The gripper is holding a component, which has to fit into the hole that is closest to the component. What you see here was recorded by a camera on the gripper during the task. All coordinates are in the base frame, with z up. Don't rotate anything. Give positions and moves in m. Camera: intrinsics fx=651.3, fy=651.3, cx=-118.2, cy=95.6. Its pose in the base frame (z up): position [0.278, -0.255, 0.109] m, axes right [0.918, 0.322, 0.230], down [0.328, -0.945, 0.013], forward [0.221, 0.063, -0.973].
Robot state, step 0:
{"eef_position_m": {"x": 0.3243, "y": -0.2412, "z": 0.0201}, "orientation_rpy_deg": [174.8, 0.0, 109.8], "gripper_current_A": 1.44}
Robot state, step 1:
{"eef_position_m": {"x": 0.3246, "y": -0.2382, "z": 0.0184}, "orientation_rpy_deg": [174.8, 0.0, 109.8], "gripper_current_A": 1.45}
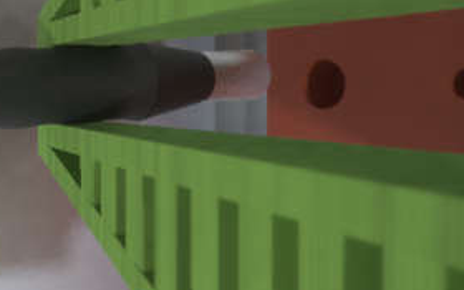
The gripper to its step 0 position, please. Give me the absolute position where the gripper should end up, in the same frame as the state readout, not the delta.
{"x": 0.3243, "y": -0.2412, "z": 0.0201}
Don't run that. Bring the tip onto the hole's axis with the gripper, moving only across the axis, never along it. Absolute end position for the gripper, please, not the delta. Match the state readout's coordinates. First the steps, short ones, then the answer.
Now at {"x": 0.3246, "y": -0.2382, "z": 0.0184}
Move by {"x": 0.0005, "y": -0.0015, "z": -0.0002}
x: 0.3246 + 0.0005 = 0.3251
y: -0.2382 - 0.0015 = -0.2397
z: 0.0184 - 0.0002 = 0.0182
=> {"x": 0.3251, "y": -0.2397, "z": 0.0182}
